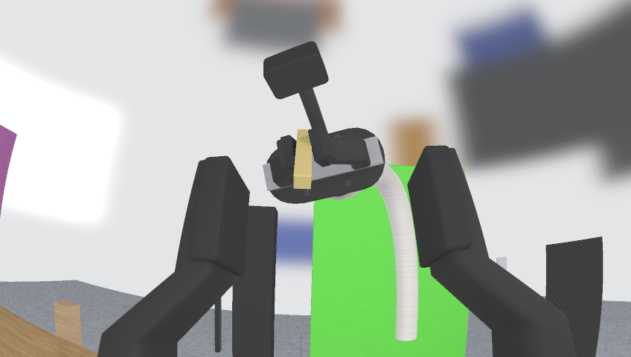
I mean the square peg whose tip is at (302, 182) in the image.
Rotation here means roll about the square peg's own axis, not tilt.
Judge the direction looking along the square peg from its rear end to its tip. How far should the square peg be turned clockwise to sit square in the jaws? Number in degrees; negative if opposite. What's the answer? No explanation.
20
